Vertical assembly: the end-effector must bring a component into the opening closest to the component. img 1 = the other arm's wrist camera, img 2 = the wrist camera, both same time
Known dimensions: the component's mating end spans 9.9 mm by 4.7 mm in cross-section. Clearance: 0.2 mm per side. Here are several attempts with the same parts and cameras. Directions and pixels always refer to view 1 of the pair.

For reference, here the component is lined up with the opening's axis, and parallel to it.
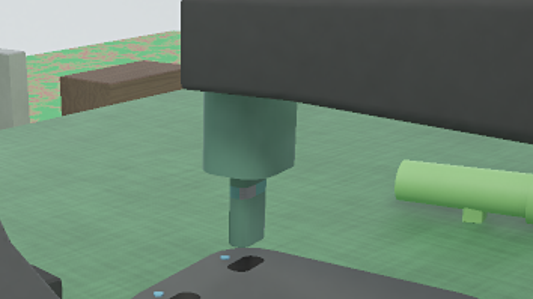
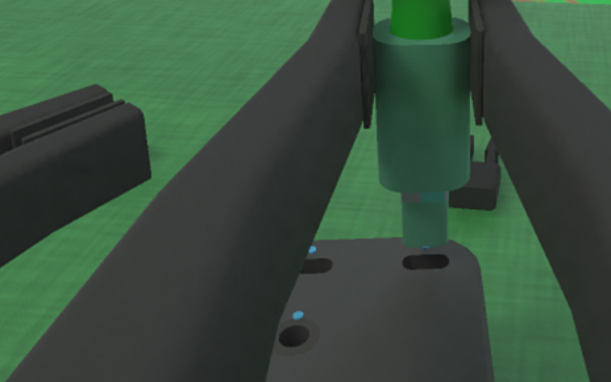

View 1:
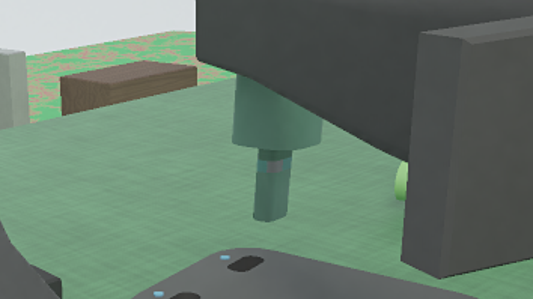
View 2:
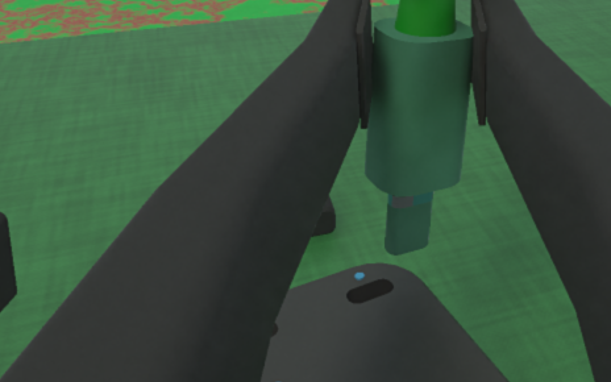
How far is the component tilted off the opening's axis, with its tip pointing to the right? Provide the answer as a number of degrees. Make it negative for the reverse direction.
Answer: -2
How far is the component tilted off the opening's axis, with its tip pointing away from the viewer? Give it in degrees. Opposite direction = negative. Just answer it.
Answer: -4
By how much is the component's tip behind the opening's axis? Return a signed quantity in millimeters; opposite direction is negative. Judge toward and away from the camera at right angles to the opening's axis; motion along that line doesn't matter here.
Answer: 6.7
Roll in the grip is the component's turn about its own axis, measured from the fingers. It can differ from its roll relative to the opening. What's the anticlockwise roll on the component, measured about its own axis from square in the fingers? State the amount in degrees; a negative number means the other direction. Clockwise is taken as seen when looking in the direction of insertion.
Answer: 30
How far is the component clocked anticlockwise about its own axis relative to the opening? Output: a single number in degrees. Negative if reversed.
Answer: 1
